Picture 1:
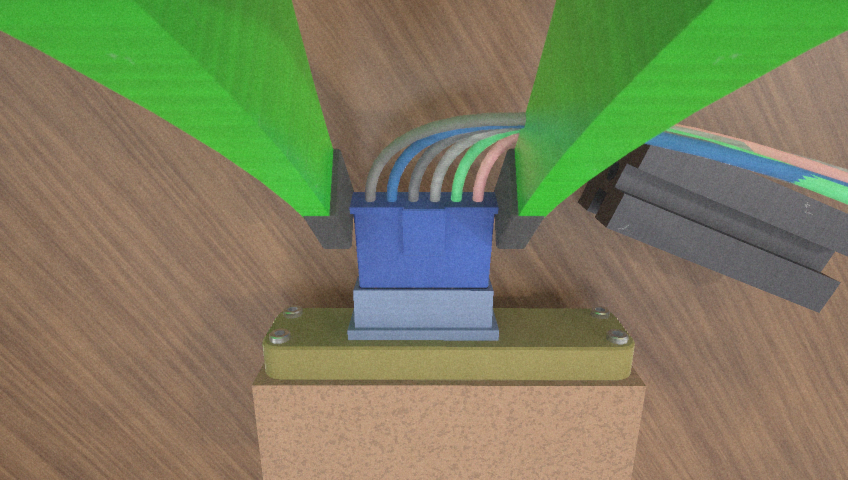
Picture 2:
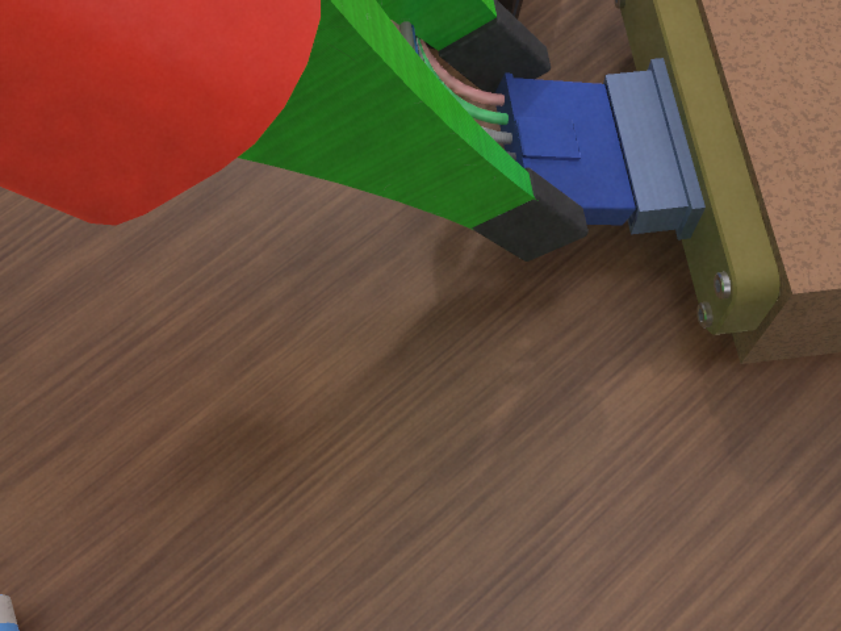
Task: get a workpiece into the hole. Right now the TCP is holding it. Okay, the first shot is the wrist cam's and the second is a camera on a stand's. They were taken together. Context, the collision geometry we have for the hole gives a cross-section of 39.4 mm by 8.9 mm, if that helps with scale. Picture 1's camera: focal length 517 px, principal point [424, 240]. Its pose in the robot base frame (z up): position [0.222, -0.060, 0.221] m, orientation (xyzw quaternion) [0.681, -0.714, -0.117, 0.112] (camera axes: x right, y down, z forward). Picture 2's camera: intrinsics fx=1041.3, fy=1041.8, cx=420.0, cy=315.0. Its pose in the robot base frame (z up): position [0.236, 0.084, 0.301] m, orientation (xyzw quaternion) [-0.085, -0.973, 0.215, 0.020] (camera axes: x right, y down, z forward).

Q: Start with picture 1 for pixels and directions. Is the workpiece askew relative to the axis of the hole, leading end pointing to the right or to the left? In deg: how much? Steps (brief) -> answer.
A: Leading end at [423, 279]
20 mm back along its center line: [423, 224]
If it were straight, that would be at [424, 217]
The difference has a component of 0.1 px to the left
At about 3.42 px/mm, that's 0.1 / 3.42 = 0.0 mm
Its rear end leans asin(0.0 / 20) = 0° that way
So: 0°

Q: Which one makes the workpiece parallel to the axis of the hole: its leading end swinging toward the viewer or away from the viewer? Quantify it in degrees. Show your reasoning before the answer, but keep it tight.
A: If it were straight, the workpiece would be seen about 67° from end-on
It's seen about 52° from end-on
Its rear end leans 67 - 52 = 15° toward the viewer, so its leading end points away from the viewer
So: 15° toward

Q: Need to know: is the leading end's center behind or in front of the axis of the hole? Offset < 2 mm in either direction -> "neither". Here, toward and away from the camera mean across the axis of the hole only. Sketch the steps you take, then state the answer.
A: Picture 1: leading end at [423, 279], hole at [423, 283]
Picture 2: leading end at [613, 153], hole at [618, 153]
Let g be the gap along the axis, d the offset away from picture 1's camera, and s the offset to the right in picture 1
s ≈ 0.2 mm
In picture 1 it looks 1.1 mm out along the axis: 0.92 g + 0.4 d = 1.1
In picture 2 it looks -0.2 mm across the axis (down is positive): 0.54 d - 0.84 s = -0.2
Solving: g = 1.2 mm, d = -0.1 mm
So: neither

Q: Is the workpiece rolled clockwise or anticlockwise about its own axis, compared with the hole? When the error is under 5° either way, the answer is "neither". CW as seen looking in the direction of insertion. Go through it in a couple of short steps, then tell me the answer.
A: Across its leading end, its midline runs from [360, 279] to [487, 279]
Matched to the hole, that would run from [360, 279] to [487, 279]
So it's rolled about 0°
So: neither
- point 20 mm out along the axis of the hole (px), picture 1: [423, 221]
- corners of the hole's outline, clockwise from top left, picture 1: [361, 277], [485, 277], [488, 289], [358, 288]
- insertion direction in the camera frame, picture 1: [0.00, 0.95, 0.32]
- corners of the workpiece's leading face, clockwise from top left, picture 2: [605, 82], [636, 209], [622, 226], [592, 102]
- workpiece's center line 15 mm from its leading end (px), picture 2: [560, 151]
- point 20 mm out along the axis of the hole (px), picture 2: [542, 161]
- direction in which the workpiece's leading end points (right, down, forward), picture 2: [0.96, 0.00, 0.29]
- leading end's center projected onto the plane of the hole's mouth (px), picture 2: [617, 152]
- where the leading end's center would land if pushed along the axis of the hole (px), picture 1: [423, 283]
